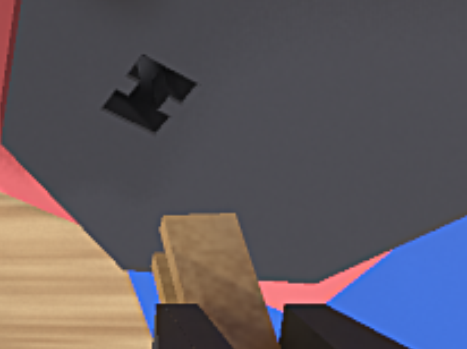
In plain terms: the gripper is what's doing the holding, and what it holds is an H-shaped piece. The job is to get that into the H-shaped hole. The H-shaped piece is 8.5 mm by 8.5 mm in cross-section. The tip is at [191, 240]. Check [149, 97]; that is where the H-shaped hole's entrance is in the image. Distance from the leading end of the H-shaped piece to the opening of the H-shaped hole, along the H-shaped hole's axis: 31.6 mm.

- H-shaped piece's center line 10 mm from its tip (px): [209, 303]
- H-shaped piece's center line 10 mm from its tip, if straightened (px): [205, 301]
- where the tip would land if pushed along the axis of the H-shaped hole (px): [157, 88]
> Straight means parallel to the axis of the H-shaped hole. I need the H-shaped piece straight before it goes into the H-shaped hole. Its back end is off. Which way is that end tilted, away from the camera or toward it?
Away from the camera.
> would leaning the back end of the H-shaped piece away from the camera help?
no
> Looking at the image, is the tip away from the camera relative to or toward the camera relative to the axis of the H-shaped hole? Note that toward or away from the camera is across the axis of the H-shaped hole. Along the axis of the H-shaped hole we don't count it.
toward
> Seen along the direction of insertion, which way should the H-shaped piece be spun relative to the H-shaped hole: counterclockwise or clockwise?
It should be spun clockwise.
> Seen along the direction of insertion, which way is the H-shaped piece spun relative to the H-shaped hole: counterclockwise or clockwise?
It's spun counterclockwise.
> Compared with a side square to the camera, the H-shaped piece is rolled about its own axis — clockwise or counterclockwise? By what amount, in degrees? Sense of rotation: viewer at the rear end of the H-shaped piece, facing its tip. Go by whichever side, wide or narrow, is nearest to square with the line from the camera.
clockwise, 21.8°
